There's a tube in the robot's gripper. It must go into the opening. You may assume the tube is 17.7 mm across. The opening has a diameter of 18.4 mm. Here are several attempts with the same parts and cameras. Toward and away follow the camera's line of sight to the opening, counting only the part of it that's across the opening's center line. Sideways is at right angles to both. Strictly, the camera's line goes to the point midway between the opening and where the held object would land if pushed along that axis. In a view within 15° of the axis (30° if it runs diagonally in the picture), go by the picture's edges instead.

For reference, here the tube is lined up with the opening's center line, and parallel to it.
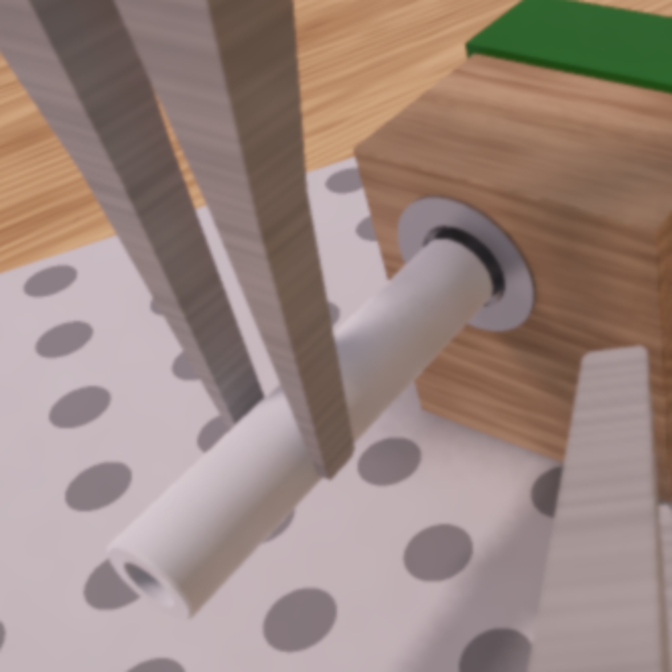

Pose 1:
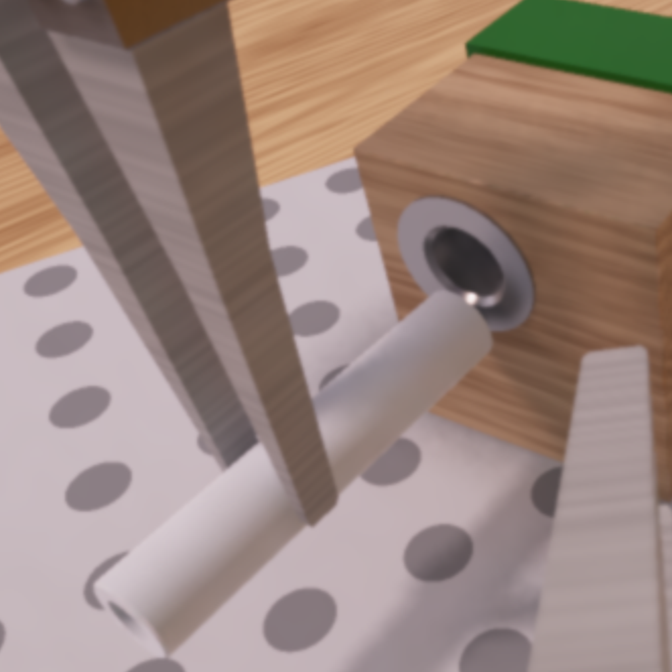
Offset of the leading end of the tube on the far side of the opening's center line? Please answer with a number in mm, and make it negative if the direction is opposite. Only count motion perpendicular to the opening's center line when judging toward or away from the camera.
8
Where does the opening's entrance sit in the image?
(463, 266)
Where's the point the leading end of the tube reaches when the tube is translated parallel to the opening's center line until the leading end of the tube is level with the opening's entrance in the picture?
(475, 308)

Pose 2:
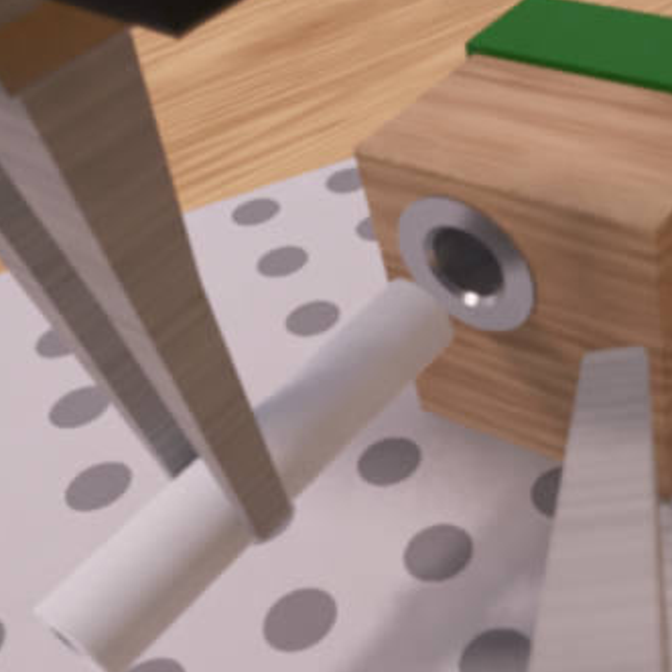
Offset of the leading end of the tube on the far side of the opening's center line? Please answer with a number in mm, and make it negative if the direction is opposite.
3
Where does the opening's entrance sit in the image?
(463, 266)
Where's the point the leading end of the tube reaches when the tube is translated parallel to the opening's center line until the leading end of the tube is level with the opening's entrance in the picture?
(459, 273)

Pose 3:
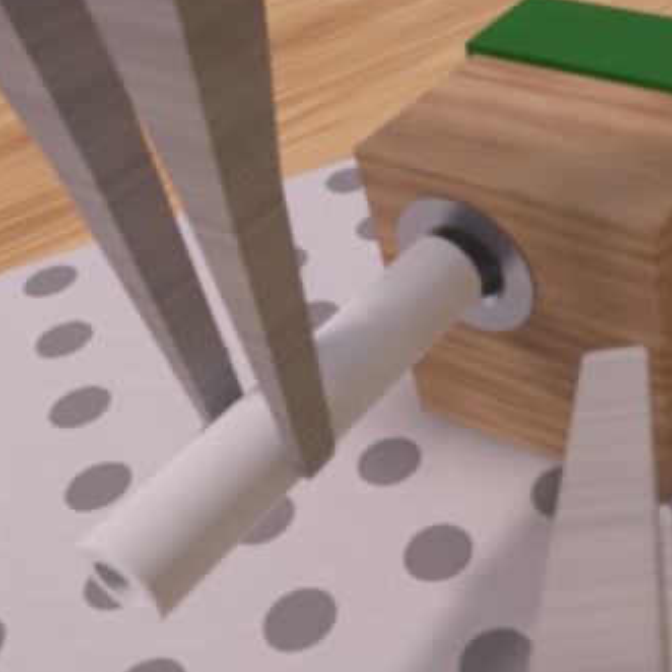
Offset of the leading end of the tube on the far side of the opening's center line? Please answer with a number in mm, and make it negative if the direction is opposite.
-3
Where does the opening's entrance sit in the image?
(463, 266)
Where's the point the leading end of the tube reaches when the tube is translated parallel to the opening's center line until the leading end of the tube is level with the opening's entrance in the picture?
(462, 255)

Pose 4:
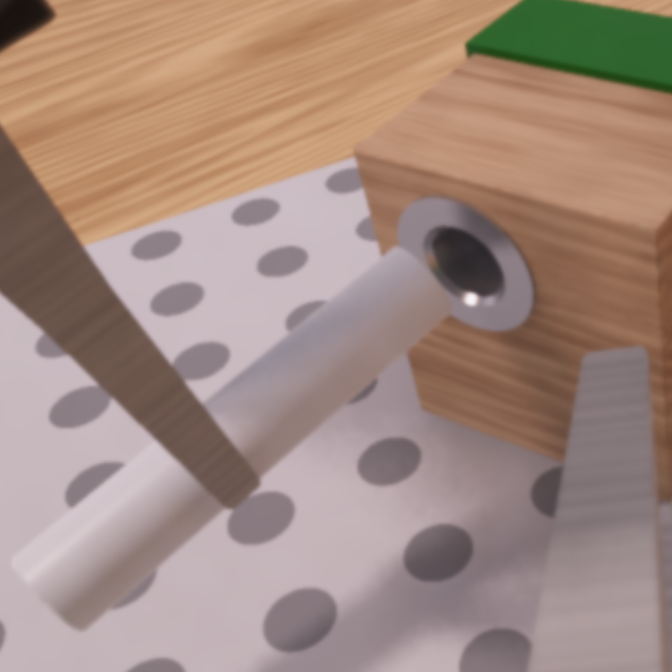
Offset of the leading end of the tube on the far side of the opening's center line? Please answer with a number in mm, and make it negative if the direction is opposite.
-4
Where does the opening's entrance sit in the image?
(463, 266)
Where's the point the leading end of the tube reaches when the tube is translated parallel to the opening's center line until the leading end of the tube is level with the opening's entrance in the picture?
(459, 244)

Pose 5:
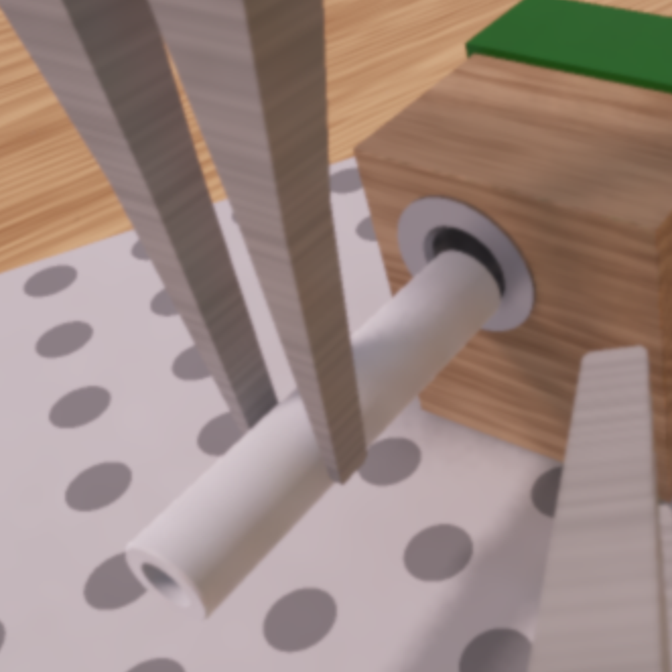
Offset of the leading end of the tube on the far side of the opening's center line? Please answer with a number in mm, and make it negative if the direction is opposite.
4
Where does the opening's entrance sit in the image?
(463, 266)
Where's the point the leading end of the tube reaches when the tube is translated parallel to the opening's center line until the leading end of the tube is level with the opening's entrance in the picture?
(467, 283)

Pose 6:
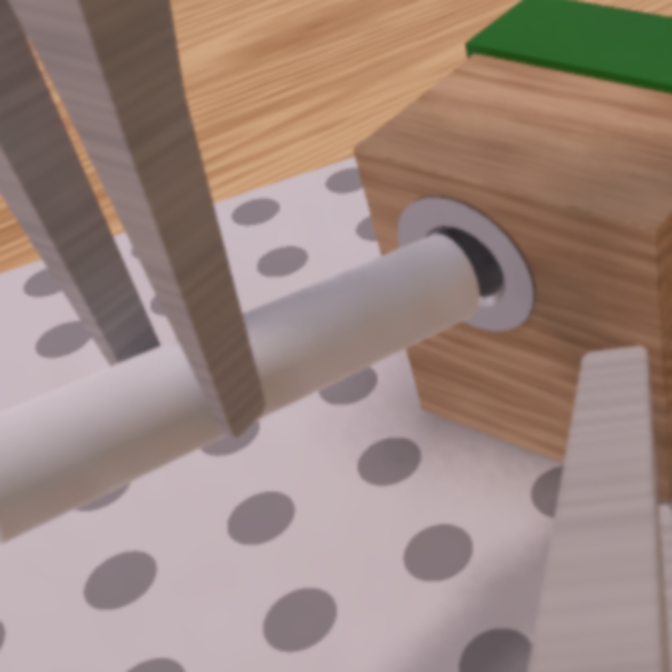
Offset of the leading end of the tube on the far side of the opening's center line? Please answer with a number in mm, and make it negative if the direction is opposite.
-16
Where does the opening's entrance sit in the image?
(463, 266)
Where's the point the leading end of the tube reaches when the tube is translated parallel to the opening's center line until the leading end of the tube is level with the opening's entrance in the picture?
(494, 232)
